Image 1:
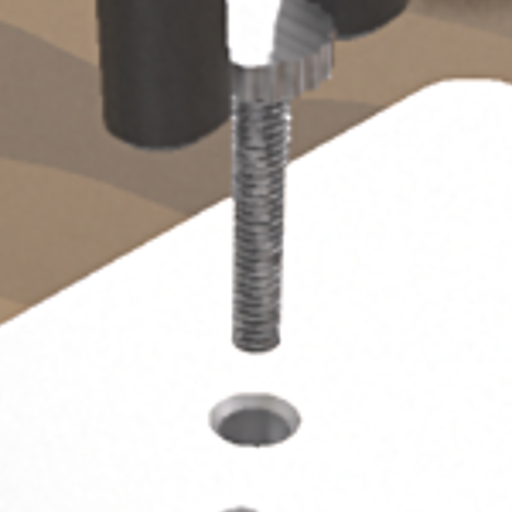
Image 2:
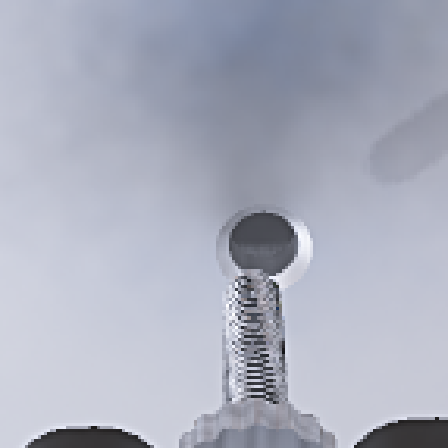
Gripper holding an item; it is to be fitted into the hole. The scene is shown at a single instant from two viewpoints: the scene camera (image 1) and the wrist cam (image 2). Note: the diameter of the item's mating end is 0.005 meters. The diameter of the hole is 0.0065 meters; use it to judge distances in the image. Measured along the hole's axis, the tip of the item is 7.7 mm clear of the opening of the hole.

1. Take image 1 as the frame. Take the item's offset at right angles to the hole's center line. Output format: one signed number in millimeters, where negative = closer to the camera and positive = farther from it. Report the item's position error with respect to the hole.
1.5
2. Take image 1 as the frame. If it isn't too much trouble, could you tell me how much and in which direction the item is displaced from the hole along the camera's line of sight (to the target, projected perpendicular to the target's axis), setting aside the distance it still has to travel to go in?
1.5 mm away from the camera
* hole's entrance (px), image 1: (254, 419)
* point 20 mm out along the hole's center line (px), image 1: (258, 237)
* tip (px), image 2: (252, 295)
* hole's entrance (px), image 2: (263, 249)
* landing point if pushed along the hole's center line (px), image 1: (254, 409)
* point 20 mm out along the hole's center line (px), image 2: (268, 349)
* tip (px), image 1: (256, 341)
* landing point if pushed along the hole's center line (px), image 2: (251, 259)
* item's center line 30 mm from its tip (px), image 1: (262, 54)
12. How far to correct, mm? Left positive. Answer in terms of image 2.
-1.1 mm
